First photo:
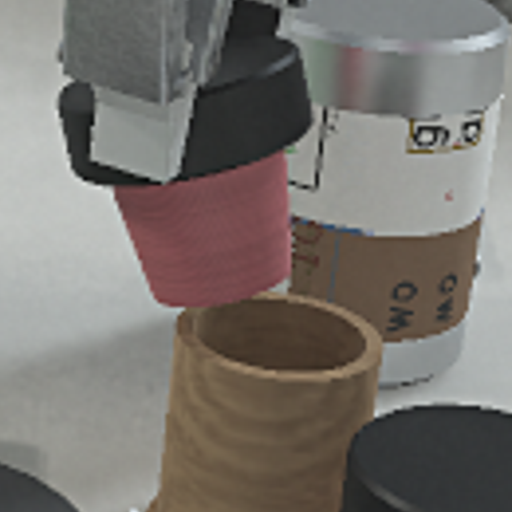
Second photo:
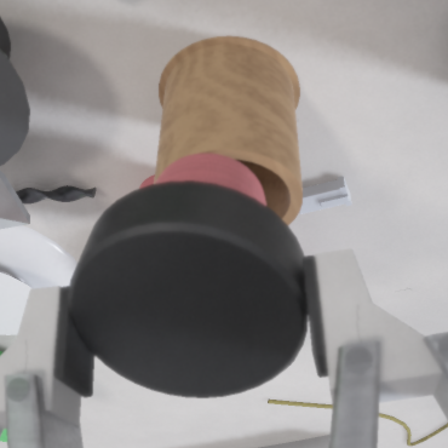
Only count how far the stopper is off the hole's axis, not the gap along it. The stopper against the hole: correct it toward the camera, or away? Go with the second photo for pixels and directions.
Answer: away
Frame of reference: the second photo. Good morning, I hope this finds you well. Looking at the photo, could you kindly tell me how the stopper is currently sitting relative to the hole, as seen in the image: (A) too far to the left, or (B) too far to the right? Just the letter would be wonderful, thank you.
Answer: A
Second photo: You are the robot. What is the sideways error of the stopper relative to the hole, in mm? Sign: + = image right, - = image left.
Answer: -4 mm
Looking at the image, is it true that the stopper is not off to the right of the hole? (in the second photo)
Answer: Yes
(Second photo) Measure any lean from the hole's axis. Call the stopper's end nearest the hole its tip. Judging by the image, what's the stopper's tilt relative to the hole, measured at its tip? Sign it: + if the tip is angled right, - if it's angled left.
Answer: 5°
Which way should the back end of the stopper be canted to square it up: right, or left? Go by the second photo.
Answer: It should be canted right.
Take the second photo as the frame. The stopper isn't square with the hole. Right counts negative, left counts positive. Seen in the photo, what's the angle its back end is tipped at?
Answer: 5°
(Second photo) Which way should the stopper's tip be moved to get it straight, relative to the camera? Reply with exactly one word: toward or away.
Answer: toward
